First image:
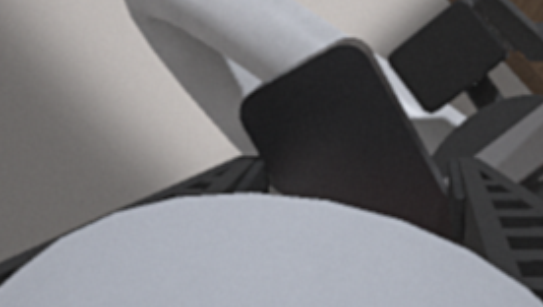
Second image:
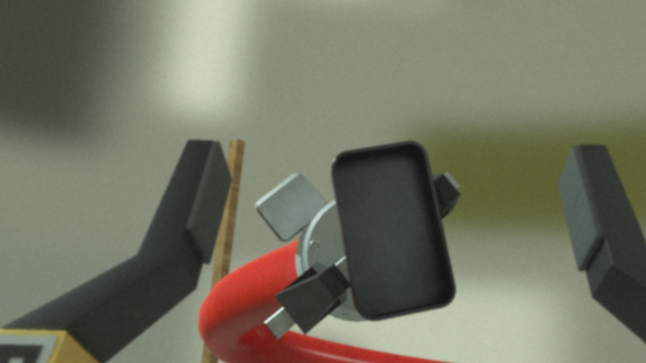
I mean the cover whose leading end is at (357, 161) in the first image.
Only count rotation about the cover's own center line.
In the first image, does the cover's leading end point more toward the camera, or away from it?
away

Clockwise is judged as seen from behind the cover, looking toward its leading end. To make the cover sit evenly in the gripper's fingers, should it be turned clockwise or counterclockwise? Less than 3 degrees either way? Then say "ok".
clockwise

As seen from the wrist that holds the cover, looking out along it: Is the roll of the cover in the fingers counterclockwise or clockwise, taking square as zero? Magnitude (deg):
28.7 degrees counterclockwise

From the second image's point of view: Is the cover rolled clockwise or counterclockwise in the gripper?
clockwise

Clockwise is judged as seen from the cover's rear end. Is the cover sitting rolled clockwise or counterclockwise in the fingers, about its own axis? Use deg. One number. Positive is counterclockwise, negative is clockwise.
28.7
